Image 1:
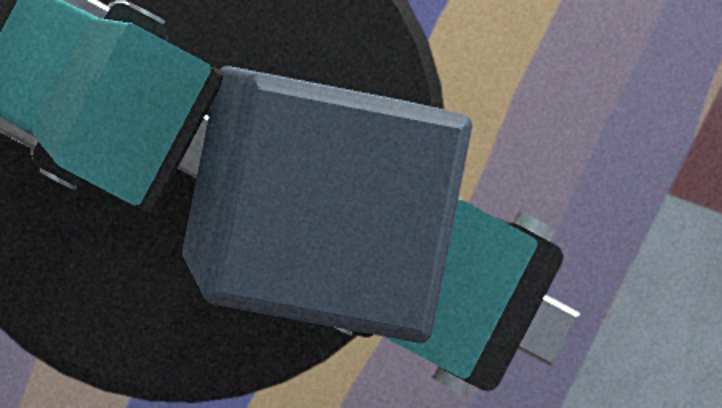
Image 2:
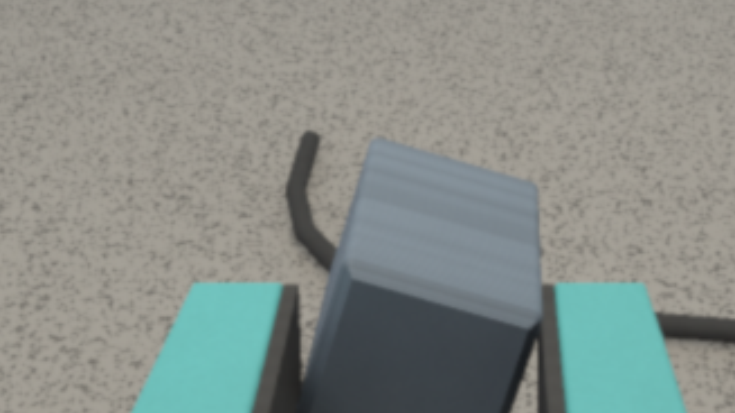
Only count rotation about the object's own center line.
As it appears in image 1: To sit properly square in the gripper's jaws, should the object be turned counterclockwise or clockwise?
Clockwise
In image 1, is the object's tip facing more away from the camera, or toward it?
Toward
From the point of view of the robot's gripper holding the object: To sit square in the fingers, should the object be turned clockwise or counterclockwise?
Counterclockwise
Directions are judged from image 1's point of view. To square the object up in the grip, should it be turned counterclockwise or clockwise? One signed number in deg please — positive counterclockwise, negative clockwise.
-17
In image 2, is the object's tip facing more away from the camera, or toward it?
Away
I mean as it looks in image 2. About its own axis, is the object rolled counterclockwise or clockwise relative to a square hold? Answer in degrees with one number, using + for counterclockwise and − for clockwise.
-17
